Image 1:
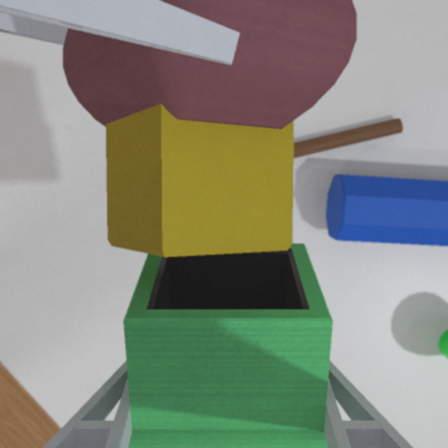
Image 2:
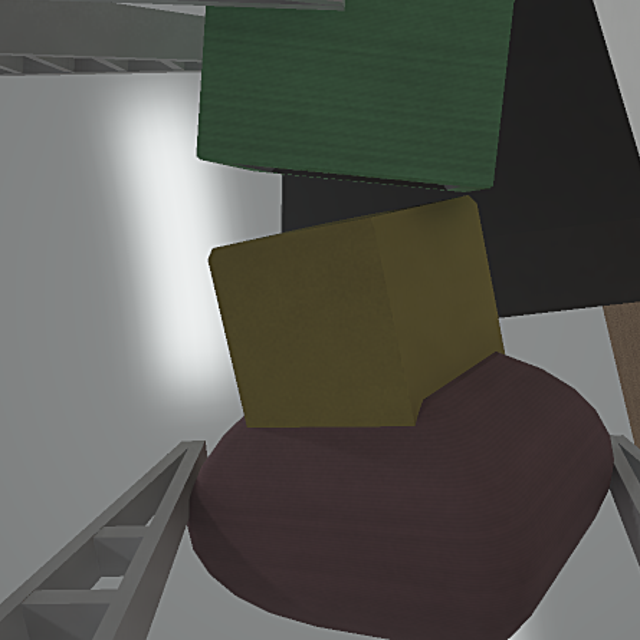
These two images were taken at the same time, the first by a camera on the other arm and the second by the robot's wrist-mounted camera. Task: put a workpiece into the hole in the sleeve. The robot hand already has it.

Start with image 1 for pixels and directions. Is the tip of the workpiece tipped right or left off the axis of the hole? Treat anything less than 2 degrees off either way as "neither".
neither
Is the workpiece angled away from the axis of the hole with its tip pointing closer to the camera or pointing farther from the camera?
Closer
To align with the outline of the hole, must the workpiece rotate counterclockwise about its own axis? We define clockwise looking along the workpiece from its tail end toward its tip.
No
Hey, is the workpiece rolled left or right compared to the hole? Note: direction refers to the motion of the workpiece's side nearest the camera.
Right
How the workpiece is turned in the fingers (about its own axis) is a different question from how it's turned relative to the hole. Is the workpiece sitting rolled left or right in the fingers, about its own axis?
Right
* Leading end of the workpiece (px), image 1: (196, 248)
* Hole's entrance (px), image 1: (228, 275)
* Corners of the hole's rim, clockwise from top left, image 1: (167, 249), (288, 249), (304, 307), (151, 307)
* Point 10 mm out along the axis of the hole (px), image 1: (228, 232)
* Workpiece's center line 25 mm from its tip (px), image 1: (195, 131)
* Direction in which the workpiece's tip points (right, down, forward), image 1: [0.00, 1.00, 0.08]
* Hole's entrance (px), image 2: (353, 178)
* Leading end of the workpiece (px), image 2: (345, 220)
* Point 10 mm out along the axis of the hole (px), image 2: (347, 241)
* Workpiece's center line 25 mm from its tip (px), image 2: (378, 380)
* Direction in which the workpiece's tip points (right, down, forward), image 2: [-0.20, -0.97, -0.12]
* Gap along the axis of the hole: 6.5 mm
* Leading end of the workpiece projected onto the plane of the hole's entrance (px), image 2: (349, 176)
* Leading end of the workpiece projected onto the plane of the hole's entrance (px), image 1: (196, 275)
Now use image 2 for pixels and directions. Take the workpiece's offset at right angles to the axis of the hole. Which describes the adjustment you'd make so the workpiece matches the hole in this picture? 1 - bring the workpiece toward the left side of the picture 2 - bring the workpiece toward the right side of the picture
2
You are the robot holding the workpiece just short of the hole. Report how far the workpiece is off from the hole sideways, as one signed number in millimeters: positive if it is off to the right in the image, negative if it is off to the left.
-0.7 mm
